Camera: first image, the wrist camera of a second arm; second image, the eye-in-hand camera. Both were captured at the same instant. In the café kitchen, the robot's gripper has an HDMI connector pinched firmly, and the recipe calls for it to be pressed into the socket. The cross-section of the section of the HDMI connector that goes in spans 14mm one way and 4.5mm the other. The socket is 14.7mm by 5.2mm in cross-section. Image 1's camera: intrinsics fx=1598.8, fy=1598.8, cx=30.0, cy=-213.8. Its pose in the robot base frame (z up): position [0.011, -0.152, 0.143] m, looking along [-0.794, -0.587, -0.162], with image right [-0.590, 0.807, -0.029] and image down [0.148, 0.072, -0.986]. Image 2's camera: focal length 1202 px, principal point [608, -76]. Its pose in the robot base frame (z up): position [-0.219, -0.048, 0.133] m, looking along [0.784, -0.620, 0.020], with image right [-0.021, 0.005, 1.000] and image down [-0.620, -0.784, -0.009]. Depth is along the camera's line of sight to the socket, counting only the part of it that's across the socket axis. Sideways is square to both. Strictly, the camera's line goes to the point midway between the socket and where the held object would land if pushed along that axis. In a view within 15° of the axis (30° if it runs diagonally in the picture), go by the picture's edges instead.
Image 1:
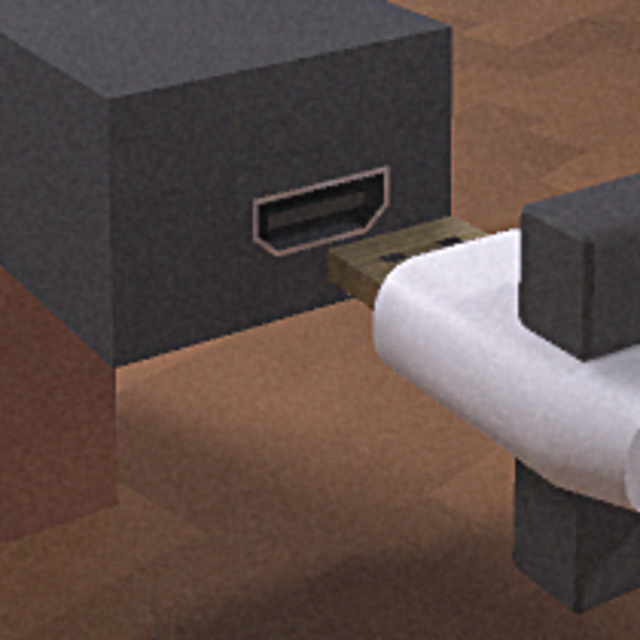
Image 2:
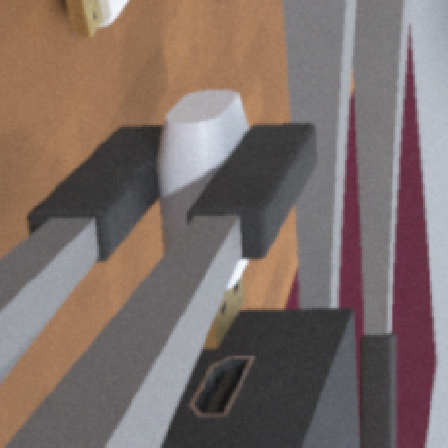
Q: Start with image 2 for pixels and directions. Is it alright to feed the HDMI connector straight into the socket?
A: Yes. It's lined up and straight, so guide it straight in.

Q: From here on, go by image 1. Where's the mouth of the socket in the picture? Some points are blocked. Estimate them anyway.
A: [321, 213]

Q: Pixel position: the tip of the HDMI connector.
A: [390, 255]

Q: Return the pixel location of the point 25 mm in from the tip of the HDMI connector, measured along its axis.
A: [603, 384]

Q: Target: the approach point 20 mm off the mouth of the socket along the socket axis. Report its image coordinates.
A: [467, 301]

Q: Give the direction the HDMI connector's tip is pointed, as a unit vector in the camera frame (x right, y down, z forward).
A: [-0.44, -0.13, 0.89]

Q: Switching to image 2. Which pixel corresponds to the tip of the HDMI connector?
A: [216, 324]

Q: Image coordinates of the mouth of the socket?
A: [220, 385]

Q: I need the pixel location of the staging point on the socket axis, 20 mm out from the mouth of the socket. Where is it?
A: [211, 262]

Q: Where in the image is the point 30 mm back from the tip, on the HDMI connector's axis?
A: [204, 133]

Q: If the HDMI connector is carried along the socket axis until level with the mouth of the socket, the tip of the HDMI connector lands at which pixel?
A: [220, 385]

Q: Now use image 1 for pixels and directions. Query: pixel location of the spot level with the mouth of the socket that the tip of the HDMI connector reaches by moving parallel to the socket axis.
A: [321, 213]
